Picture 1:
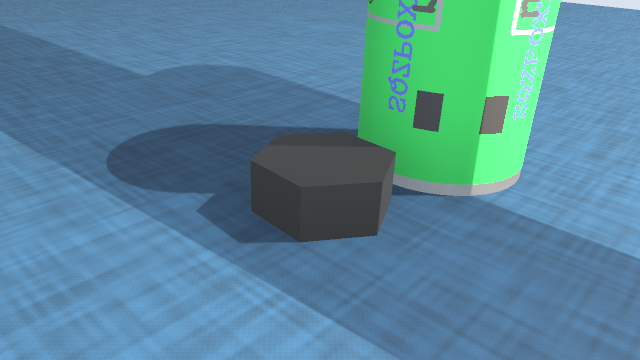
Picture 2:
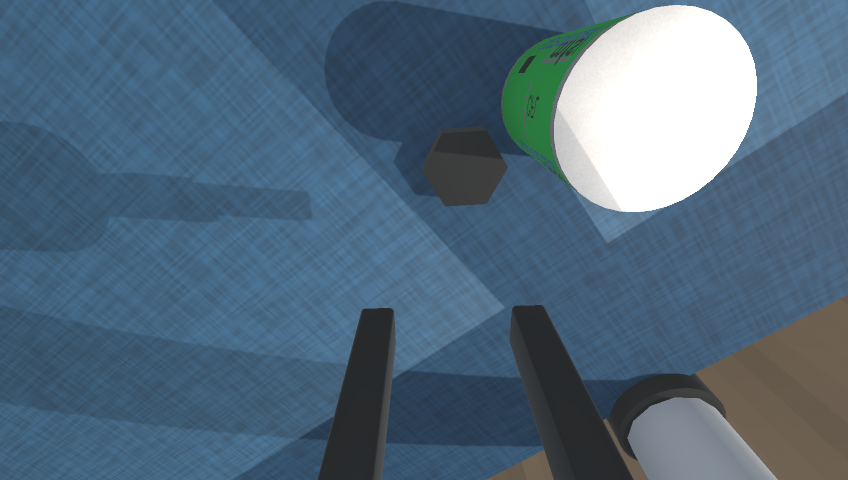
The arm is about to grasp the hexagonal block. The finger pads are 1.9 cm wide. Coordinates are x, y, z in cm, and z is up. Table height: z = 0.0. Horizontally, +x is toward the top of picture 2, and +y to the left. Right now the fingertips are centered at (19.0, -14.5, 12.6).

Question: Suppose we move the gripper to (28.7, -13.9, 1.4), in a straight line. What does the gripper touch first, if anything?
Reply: The can
